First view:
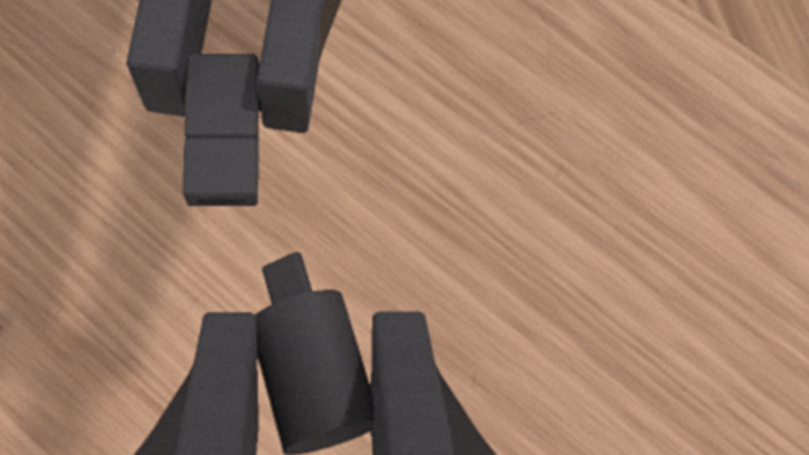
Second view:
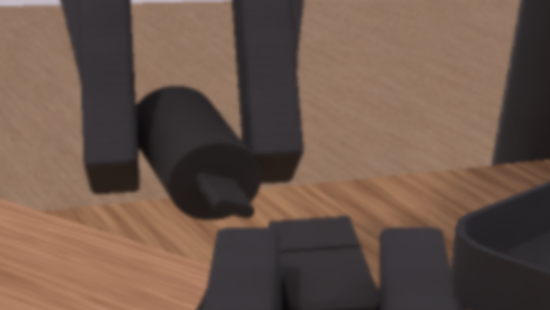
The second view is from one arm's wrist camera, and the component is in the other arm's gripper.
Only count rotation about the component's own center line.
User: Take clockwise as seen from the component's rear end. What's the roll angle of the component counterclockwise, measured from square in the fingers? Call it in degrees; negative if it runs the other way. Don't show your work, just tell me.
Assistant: 27
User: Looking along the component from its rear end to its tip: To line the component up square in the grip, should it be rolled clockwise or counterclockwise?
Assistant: clockwise
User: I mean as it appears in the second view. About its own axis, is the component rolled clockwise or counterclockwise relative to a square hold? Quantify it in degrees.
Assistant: clockwise, 27 degrees
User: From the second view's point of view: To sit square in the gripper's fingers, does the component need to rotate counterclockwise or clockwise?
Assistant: counterclockwise
